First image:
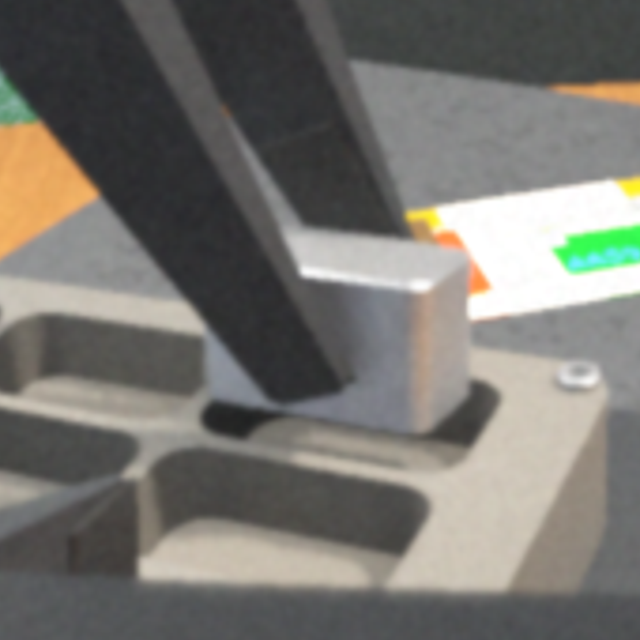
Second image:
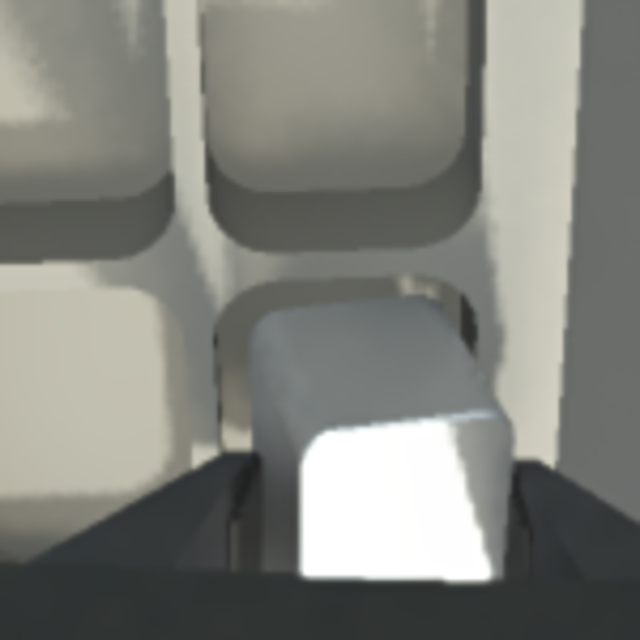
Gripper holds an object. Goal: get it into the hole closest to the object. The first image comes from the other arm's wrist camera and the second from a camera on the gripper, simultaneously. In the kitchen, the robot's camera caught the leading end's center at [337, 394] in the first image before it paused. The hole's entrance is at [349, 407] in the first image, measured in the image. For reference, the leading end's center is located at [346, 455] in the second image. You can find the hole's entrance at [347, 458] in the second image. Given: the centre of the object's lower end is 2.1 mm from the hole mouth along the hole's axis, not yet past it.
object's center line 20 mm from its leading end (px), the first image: [336, 271]
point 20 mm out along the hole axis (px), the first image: [339, 293]
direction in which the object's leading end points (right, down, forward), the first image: [-0.02, 0.93, 0.38]
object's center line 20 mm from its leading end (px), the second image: [396, 569]
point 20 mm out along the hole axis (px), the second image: [360, 575]
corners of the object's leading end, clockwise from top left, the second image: [252, 314], [442, 292], [429, 579], [258, 605]
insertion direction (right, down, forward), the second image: [-0.08, -0.52, 0.85]
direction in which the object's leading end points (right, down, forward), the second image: [-0.26, -0.50, 0.83]
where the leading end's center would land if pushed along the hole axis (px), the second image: [345, 444]
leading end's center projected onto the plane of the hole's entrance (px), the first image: [338, 405]
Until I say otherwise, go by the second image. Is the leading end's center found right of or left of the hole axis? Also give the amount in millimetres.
left, 0.1 mm
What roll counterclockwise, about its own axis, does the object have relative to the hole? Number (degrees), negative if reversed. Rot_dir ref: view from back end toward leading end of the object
-1.2
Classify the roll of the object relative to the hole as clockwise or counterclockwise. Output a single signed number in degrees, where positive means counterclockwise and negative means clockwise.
-1.2
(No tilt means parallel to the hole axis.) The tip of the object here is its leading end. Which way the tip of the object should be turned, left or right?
It should be turned to the right.
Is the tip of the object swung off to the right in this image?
No.
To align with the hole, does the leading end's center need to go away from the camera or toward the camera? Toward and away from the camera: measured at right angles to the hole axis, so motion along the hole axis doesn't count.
away
